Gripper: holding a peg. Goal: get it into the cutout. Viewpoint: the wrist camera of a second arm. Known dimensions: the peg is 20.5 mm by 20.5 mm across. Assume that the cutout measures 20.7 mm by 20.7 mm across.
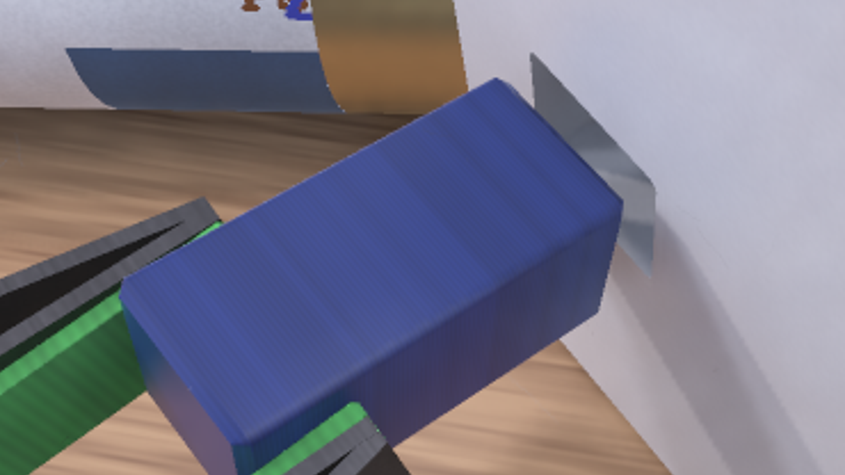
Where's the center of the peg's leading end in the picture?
(555, 194)
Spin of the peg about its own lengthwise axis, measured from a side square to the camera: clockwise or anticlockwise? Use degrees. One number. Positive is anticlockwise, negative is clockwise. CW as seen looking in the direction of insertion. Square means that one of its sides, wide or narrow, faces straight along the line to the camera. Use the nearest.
27
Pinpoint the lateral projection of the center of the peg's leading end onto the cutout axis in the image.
(555, 193)
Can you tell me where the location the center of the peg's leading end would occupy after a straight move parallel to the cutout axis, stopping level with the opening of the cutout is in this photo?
(592, 169)
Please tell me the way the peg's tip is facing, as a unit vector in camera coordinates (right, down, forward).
[0.76, -0.49, 0.43]
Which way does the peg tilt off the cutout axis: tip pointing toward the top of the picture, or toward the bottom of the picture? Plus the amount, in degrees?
3° down
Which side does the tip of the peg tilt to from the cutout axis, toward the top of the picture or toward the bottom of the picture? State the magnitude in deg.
3° down
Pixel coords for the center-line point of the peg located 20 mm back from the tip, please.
(400, 287)
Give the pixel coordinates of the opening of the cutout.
(592, 169)
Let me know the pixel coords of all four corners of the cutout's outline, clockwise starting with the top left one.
(529, 47), (656, 185), (651, 281), (539, 155)
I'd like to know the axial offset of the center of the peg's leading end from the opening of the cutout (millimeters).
4.9
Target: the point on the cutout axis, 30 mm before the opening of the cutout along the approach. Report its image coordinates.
(356, 327)
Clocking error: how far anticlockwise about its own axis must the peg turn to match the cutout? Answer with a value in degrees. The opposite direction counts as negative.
0
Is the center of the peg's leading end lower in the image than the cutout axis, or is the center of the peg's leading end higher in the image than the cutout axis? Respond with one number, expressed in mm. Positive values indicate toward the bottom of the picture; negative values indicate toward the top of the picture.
0.0
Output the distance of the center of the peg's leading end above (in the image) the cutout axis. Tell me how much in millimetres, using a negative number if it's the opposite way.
0.0
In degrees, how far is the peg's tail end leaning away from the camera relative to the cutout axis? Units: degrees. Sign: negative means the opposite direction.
-10
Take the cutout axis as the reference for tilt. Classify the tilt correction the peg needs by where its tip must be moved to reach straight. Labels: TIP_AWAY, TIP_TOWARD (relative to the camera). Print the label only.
TIP_TOWARD
